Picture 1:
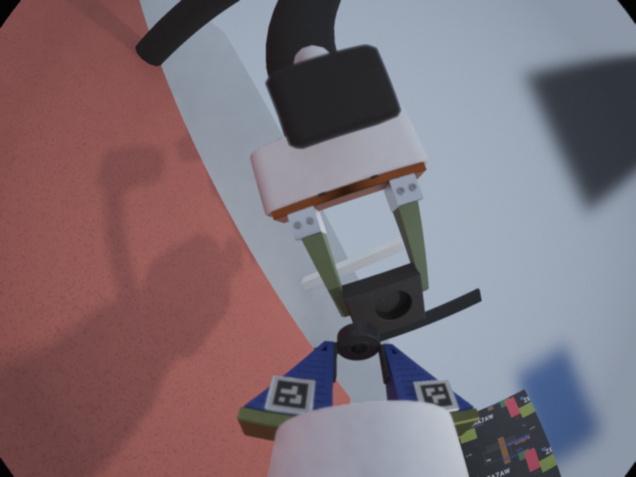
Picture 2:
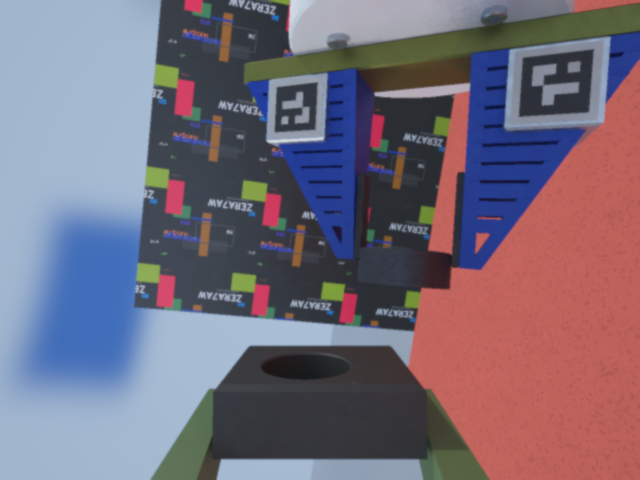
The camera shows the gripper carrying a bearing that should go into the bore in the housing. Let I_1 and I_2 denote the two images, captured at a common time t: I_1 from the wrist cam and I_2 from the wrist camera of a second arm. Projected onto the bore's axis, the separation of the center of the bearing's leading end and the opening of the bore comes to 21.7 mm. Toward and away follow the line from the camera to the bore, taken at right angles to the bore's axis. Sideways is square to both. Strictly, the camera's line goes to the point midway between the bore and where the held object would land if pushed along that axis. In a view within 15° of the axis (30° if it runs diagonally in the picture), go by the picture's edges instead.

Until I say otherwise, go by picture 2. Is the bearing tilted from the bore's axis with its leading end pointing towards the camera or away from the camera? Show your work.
If it were straight, the bearing would be seen about 85° from end-on
It's seen about 88° from end-on
Its rear end leans 88 - 85 = 3° away from the camera, so its leading end points towards the camera
So: Towards
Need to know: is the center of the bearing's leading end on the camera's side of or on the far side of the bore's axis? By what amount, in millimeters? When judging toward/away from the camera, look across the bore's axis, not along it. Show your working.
Picture 2: leading end at [402, 284], bore at [306, 364]
Picture 1: leading end at [358, 336], bore at [393, 306]
Let g be the gap along the axis, d the offset away from picture 2's camera, and s the offset to the right in picture 2
s ≈ 24.9 mm
In picture 2 it looks 18.7 mm out along the axis: 0.96 g + 0.28 d - 0.04 s = 18.7
In picture 1 it looks 7.7 mm out along the axis: 0.68 g + 0.71 d - 0.15 s = 7.7
Solving: g = 22.0 mm, d = -4.9 mm
So: Camera's side, 4.9 mm
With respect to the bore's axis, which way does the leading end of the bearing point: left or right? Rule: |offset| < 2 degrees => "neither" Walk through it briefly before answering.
Leading end at [402, 284]
10 mm back along its center line: [405, 245]
If it were straight, that would be at [402, 245]
The difference has a component of 3.2 px right
At about 4.02 px/mm, that's 3.2 / 4.02 = 0.8 mm
Its rear end leans asin(0.8 / 10) = 5° that way, so its leading end points left
So: Left
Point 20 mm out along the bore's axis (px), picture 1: [402, 328]
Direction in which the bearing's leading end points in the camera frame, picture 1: [0.06, -0.46, 0.89]
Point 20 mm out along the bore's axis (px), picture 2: [306, 289]
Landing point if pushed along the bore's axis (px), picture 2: [403, 372]
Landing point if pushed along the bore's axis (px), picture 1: [353, 310]
